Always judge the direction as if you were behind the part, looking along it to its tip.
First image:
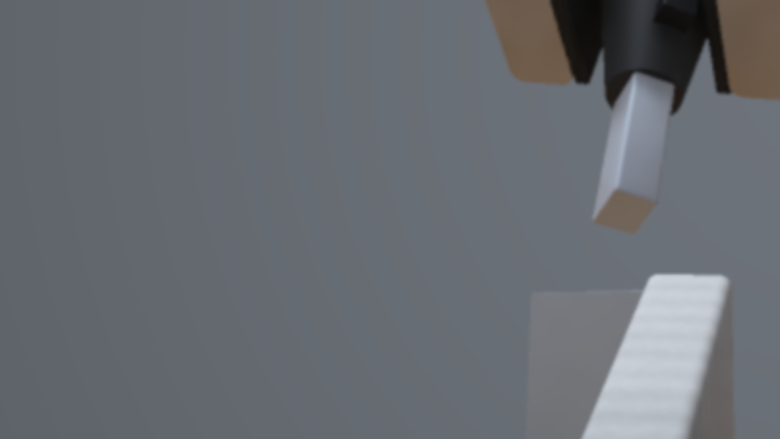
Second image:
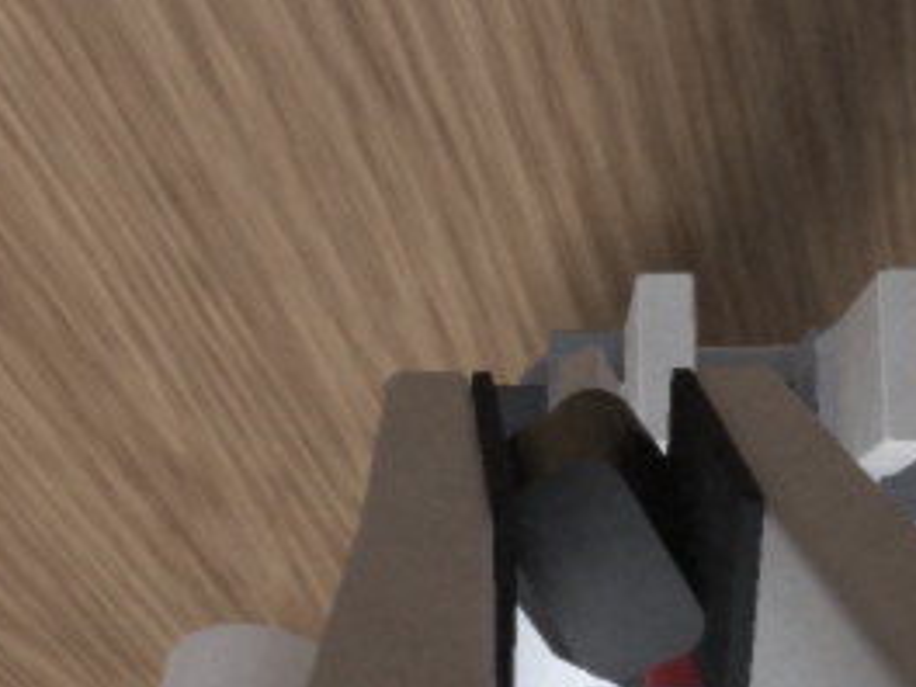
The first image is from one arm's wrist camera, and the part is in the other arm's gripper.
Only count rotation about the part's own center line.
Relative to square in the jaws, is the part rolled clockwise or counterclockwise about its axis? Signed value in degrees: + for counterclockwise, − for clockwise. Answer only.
30
